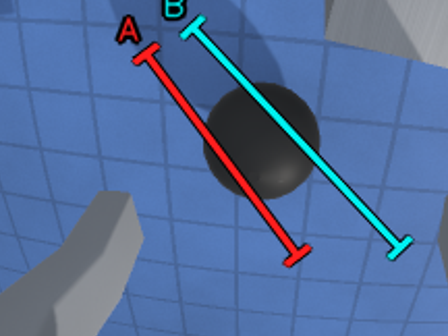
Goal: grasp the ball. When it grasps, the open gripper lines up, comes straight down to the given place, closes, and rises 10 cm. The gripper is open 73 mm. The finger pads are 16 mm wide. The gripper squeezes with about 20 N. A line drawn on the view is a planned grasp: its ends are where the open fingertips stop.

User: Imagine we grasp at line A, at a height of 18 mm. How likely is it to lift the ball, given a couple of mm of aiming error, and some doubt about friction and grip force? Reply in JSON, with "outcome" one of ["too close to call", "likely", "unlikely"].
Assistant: {"outcome": "likely"}
